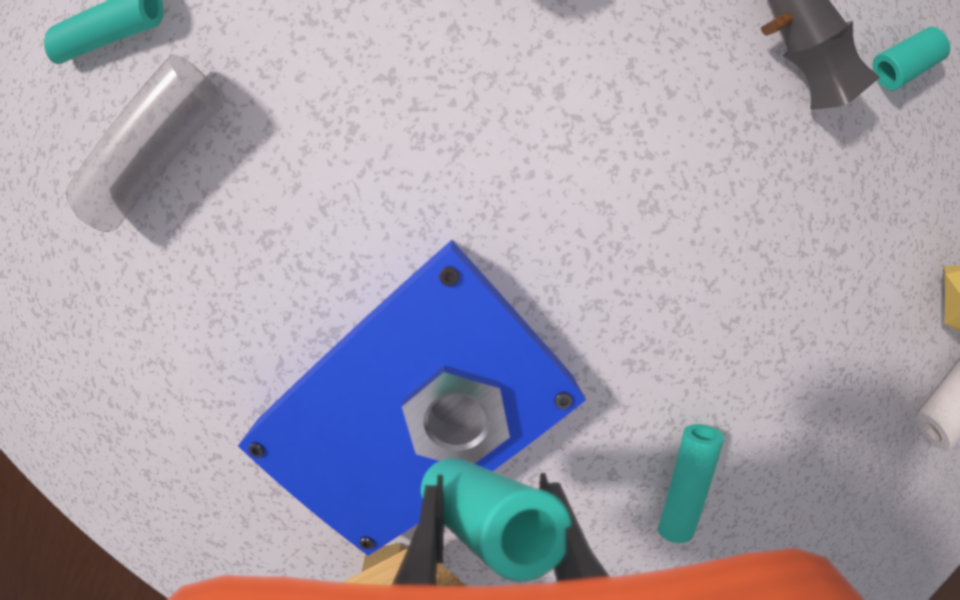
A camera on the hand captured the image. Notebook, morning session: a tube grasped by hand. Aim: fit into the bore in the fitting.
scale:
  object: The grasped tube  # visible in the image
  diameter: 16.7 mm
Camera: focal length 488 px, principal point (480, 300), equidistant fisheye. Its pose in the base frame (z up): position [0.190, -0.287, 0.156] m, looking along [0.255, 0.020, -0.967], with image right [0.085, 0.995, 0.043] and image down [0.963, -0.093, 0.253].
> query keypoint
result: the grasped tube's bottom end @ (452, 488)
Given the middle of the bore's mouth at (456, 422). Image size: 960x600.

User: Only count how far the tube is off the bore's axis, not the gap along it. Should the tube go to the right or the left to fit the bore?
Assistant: It should go to the right.

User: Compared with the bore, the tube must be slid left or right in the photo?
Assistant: Right

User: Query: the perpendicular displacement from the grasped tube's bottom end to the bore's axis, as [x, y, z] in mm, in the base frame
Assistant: [-6.3, 1.8, 0.0]

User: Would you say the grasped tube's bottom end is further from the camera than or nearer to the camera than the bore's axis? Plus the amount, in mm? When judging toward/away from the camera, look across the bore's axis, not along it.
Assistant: further, 6.4 mm

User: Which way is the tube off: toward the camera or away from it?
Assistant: Away from the camera, 6.4 mm.

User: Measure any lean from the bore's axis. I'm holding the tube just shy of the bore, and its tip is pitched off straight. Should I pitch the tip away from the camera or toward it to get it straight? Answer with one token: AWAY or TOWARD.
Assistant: TOWARD

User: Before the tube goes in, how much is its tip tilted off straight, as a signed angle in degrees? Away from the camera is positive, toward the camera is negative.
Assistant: +27°

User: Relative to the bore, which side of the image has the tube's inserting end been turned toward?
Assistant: Left

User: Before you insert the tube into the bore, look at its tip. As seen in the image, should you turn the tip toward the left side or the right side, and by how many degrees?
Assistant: The right side, 15 degrees

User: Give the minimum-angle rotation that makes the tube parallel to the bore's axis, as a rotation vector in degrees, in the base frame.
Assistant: [19, 24, 0]
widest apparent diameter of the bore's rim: 58 px
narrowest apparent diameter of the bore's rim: 50 px
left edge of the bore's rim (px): (427, 422)
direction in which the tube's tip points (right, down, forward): [-0.31, 0.19, 0.93]

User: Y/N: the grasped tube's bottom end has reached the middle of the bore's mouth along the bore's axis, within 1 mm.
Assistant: no
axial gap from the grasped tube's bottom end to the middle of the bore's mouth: 24.9 mm
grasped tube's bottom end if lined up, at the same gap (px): (456, 469)
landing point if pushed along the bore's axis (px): (452, 440)
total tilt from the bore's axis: 30°
